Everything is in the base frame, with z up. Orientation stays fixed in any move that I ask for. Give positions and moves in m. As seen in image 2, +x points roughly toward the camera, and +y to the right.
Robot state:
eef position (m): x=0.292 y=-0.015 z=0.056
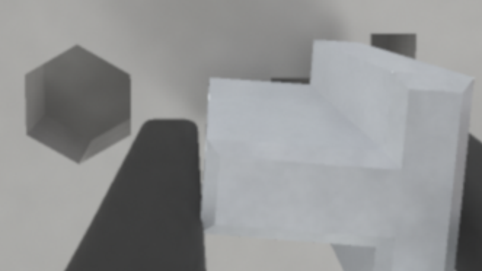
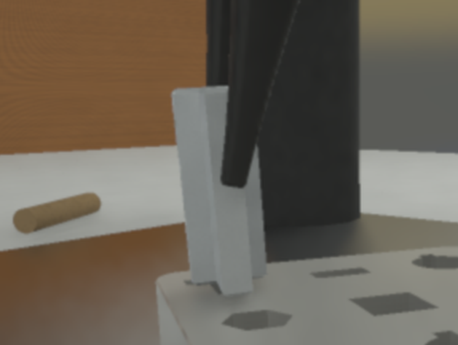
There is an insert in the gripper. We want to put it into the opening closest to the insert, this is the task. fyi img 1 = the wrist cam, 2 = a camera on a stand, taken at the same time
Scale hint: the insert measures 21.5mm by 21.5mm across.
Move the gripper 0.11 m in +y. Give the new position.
x=0.292 y=0.095 z=0.056
